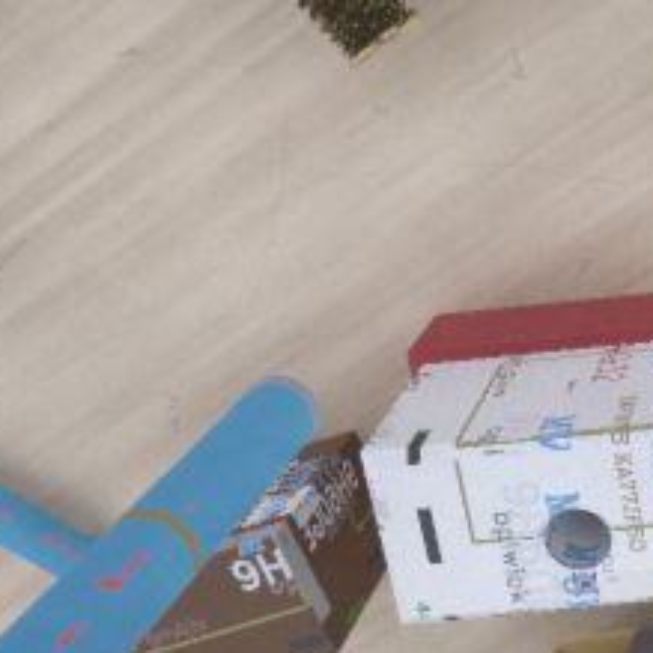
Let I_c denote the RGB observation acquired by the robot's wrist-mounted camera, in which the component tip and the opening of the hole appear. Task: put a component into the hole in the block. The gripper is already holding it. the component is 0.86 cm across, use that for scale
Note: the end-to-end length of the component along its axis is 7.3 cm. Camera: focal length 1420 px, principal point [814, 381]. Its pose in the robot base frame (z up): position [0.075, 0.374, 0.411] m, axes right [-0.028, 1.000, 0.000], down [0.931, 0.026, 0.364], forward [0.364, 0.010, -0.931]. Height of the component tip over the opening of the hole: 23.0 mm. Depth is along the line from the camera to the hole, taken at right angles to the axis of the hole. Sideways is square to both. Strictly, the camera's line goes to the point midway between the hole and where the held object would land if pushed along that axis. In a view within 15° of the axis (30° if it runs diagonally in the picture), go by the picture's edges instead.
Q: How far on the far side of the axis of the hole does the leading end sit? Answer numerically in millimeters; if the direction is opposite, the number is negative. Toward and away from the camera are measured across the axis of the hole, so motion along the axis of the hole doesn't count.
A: -10.2
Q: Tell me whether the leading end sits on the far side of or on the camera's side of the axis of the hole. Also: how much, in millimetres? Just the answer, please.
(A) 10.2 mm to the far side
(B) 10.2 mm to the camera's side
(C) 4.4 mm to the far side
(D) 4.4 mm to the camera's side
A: B
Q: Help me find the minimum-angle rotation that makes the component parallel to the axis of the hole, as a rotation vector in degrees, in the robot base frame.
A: [-1, 0, 0]
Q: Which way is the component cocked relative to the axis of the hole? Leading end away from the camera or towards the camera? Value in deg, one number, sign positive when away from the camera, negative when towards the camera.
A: -0.5
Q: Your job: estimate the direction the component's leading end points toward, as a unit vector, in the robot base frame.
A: [0.00, 0.01, -1.00]
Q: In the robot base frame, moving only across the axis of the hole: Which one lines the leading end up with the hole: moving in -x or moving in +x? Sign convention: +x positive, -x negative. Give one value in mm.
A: 28.5
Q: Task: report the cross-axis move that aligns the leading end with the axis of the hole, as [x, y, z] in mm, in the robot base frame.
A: [28.5, 29.3, 0.0]
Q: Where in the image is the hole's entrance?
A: [576, 542]
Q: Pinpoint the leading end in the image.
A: [283, 410]
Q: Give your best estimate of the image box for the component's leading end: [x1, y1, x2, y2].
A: [246, 375, 320, 444]
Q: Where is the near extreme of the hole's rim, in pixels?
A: [593, 516]
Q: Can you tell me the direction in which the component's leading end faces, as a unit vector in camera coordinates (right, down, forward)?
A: [0.01, -0.37, 0.93]
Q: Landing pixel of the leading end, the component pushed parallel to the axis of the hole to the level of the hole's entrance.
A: [344, 343]
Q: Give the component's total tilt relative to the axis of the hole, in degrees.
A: 0.6°
